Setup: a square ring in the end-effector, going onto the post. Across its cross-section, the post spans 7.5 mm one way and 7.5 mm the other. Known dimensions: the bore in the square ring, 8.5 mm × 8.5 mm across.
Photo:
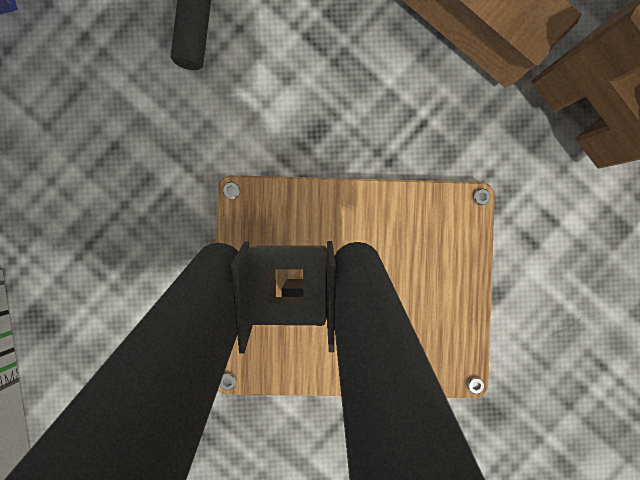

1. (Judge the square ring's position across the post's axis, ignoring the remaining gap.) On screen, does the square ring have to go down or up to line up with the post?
Down
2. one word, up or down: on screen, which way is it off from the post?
up
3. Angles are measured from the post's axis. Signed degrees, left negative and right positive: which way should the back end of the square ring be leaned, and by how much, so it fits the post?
+5.2°
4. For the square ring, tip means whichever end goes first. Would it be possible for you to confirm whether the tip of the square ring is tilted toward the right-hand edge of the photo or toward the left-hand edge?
It is tilted toward the right-hand edge.
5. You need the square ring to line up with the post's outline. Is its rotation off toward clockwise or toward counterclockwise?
It's off toward counterclockwise.
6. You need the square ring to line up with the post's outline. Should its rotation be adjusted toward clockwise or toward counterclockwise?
It should be adjusted toward clockwise.
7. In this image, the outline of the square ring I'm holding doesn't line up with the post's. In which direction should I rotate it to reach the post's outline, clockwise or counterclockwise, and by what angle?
Clockwise, 1.7°.
